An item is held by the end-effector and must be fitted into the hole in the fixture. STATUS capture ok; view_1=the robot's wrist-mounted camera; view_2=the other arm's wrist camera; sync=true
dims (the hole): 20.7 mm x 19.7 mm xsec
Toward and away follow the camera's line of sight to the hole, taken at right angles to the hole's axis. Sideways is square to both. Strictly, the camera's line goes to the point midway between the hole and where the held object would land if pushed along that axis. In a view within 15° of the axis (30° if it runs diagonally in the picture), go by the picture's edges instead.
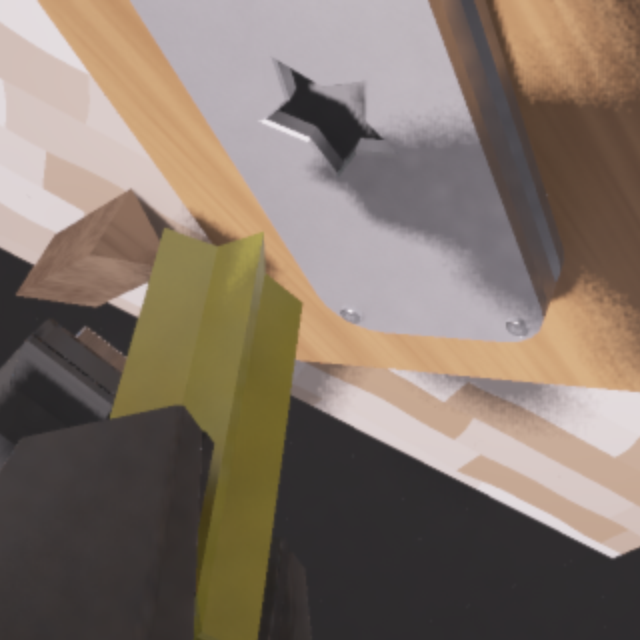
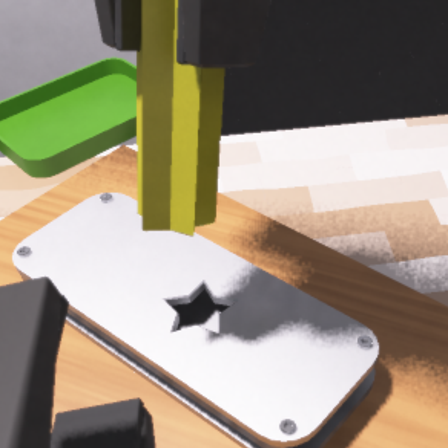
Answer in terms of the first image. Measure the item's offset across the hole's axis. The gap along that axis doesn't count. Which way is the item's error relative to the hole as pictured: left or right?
Left
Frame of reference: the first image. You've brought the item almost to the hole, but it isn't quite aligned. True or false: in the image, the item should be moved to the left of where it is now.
False
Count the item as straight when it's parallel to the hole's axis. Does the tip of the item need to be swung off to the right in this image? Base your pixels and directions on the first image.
Yes.
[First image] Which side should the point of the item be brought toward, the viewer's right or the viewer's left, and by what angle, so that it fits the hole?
The viewer's right, 10°
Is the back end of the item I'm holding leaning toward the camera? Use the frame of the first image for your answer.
Yes.
